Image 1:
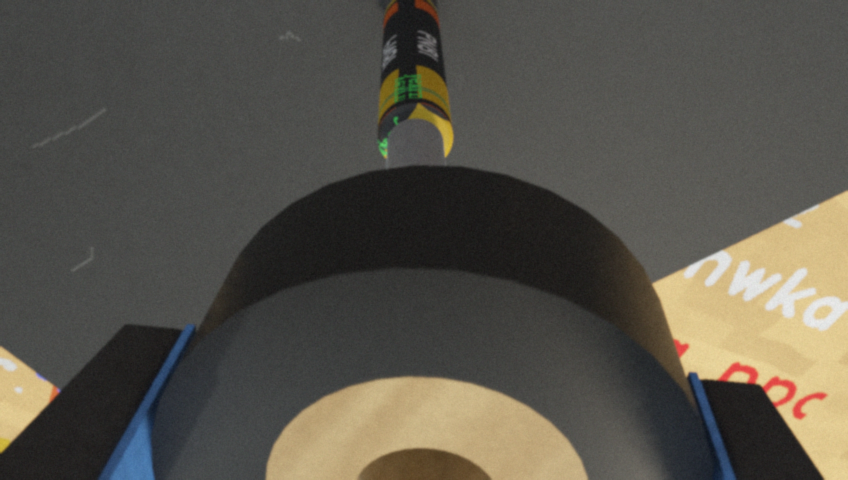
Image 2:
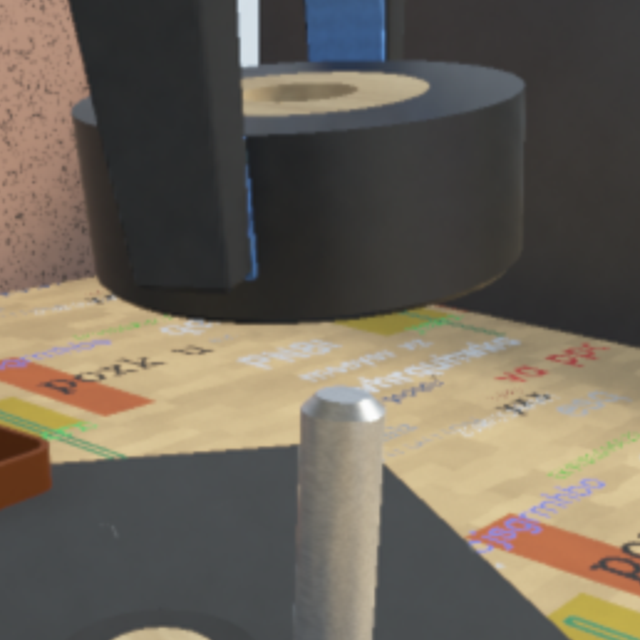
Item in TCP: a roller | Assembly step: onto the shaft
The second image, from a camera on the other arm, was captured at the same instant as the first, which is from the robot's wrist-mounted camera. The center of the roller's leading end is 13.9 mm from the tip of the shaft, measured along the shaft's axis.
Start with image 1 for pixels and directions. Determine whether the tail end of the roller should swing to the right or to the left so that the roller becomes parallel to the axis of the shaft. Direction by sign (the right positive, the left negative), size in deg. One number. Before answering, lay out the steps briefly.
Leading end at (438,364)
10 mm back along its center line: (431,439)
If it were straight, that would be at (443,445)
The difference has a component of 11.2 px to the left
At about 11.44 px/mm, that's 11.2 / 11.44 = 1.0 mm
Its tail end leans asin(1.0 / 10) = 6° that way, so its leading end points to the right
So: 6
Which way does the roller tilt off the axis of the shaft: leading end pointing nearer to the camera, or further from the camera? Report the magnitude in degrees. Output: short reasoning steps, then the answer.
If it were straight, the roller would be seen about 45° from end-on
It's seen about 40° from end-on
Its tail end leans 45 - 40 = 5° nearer to the camera, so its leading end points further from the camera
So: 5° further
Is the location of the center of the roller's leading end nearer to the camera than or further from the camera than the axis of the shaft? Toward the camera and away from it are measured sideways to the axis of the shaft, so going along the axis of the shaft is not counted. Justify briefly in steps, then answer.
Image 1: leading end at (438,364), shaft at (421,309)
Image 2: leading end at (309,258), shaft at (344,394)
Let g be the gap along the axis, d the offset away from image 1's camera, and s the offset to the right in image 1
s ≈ 1.6 mm
In image 1 it looks 5.4 mm out along the axis: 0.65 g + 0.76 d - 0.01 s = 5.4
In image 2 it looks 13.9 mm out along the axis: 0.96 g - 0.05 d + 0.29 s = 13.9
Solving: g = 13.8 mm, d = -4.6 mm
So: Nearer
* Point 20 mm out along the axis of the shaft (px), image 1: (425,446)
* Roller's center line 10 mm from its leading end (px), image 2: (302,161)
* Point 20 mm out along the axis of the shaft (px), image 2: (352,204)
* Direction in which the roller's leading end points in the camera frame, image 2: [0.05, 0.88, 0.47]
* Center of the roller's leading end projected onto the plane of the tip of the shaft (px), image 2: (305,386)
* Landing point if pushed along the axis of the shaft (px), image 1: (433,278)
